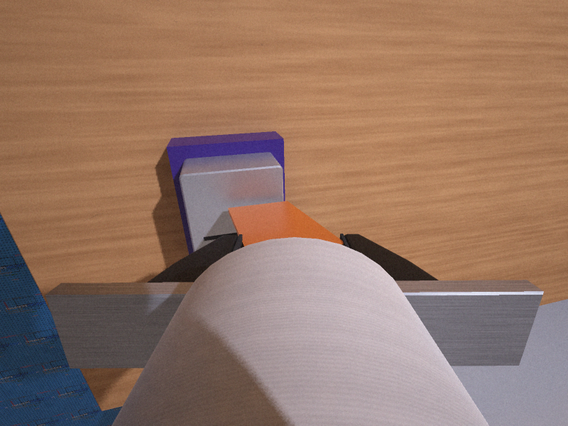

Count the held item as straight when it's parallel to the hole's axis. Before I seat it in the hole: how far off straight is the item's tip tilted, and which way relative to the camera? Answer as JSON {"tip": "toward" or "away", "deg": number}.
{"tip": "away", "deg": 10}
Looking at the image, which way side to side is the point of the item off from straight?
Left
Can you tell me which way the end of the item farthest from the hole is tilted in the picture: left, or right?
Right
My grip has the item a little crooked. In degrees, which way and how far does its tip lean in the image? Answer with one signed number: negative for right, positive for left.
5°
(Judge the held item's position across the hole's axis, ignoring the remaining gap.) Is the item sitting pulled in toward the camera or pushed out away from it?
Pulled in toward the camera, 19.8 mm.
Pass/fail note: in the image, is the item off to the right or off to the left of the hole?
Off to the right
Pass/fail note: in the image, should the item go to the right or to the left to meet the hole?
To the left
